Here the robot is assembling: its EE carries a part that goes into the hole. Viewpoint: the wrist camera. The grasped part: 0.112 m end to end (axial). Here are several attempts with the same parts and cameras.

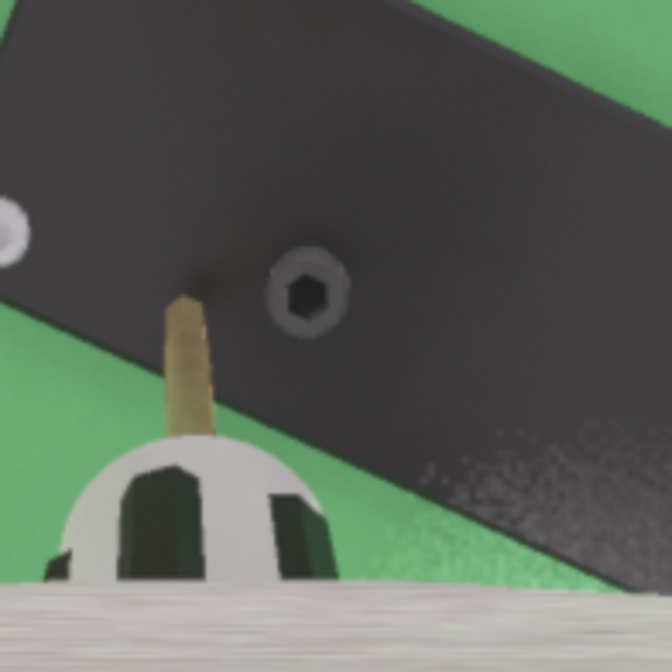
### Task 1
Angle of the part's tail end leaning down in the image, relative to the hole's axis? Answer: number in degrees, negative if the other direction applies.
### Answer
5.6
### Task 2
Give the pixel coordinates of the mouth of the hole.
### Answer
(306, 297)

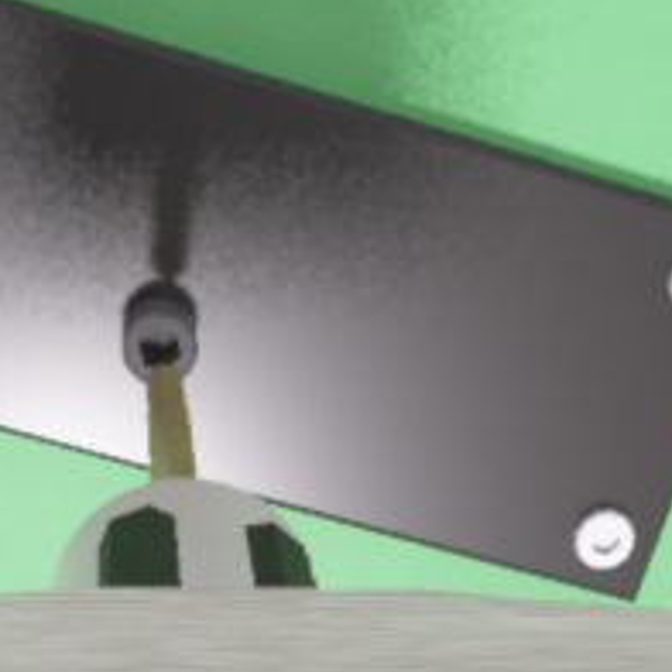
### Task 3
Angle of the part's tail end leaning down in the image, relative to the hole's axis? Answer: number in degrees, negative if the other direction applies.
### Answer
-0.1
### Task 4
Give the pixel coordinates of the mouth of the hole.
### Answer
(159, 350)

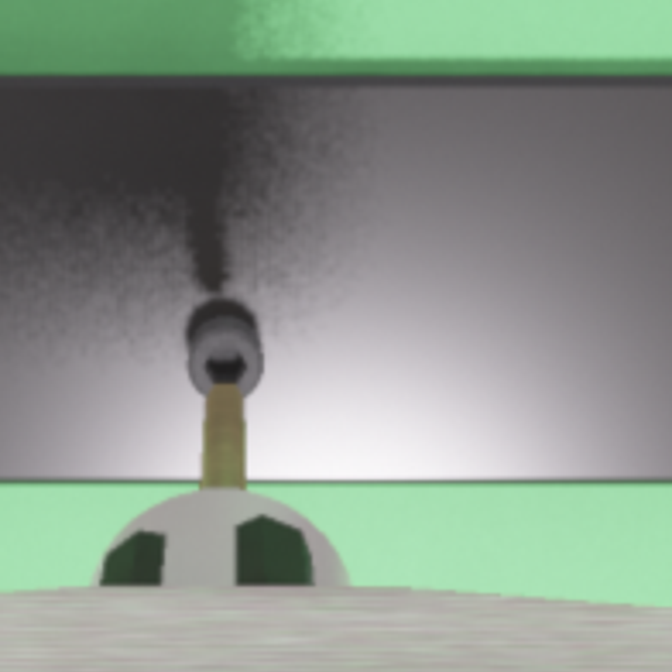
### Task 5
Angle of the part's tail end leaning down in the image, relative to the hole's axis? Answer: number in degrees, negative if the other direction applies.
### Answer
0.0
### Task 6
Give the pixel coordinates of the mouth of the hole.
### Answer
(225, 366)

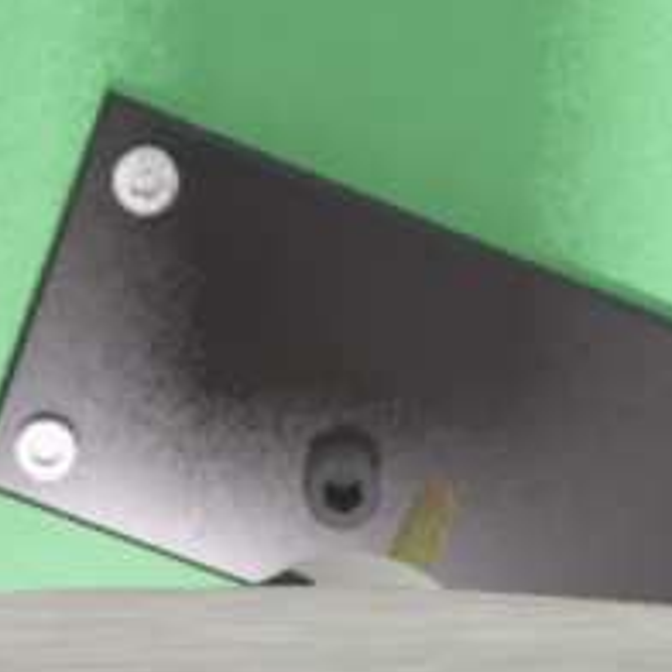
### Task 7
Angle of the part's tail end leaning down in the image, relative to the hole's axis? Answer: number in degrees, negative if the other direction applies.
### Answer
-1.1
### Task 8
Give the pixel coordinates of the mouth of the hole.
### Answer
(343, 493)

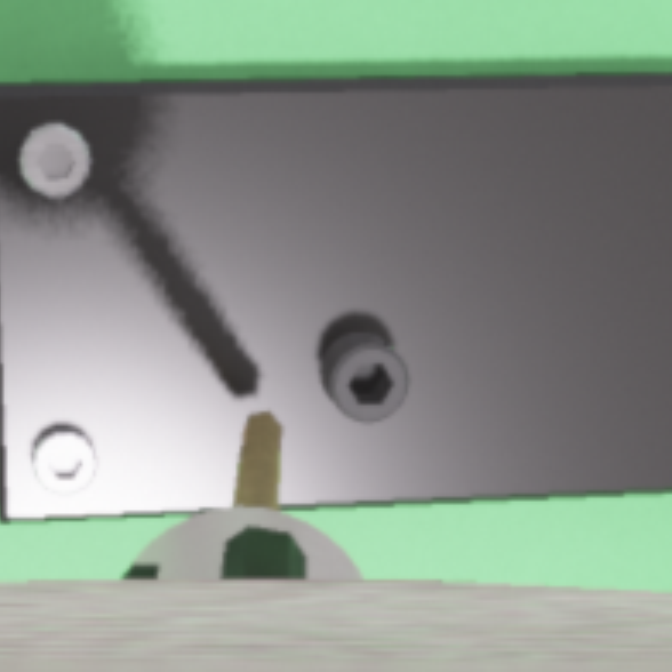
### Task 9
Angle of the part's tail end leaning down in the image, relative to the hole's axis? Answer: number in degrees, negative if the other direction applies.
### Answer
-1.3
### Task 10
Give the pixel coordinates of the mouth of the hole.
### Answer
(371, 384)

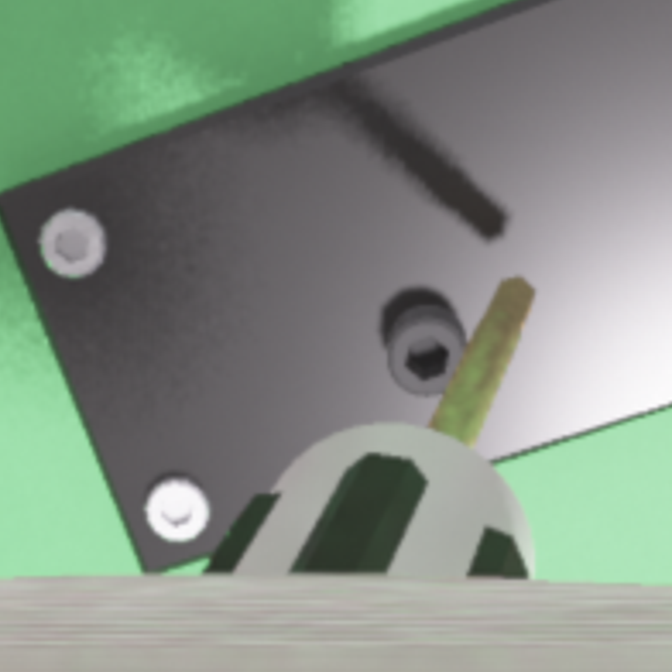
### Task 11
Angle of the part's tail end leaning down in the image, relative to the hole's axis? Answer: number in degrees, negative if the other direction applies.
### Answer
3.3
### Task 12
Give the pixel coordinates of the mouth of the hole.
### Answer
(427, 358)
